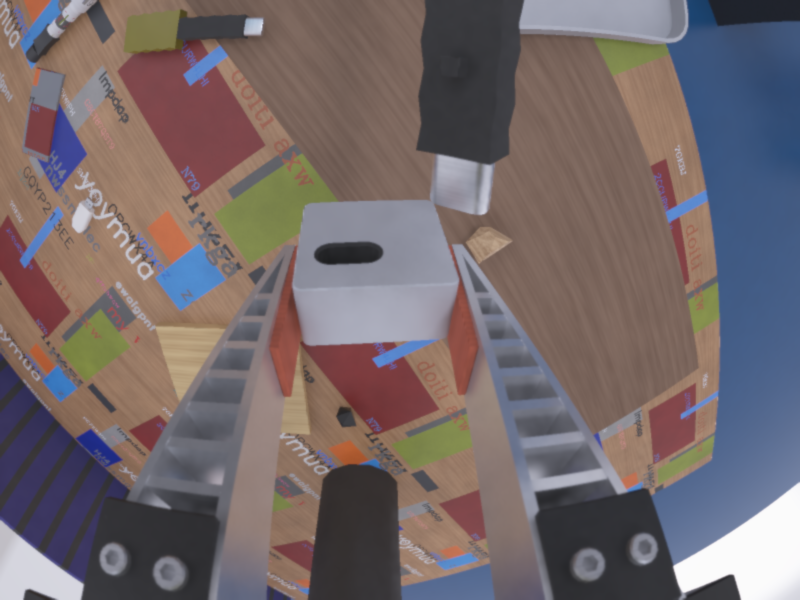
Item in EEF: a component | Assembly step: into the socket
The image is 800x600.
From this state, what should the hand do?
Swing the component's rear end 8 deg nearer to the camera, pivoting on its tip. Twist it 39 deg anticlockwise, as seen from its rear end. Shift the component 21.3 mm to the left and 3.2 mm nearer to the camera. Then guide it straight in.
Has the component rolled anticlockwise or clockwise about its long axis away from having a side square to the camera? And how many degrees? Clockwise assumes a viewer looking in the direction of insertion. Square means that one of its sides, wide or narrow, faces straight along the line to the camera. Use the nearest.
clockwise, 23 deg
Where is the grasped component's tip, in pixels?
(458, 205)
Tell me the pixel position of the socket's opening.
(348, 252)
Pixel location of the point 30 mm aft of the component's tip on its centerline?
(472, 48)
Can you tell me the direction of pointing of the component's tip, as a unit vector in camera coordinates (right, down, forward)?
[-0.03, 0.81, 0.58]
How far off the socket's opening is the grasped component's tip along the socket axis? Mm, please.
10.9 mm
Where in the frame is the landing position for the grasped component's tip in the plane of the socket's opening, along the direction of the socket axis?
(452, 249)
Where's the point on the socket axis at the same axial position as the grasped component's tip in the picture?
(346, 207)
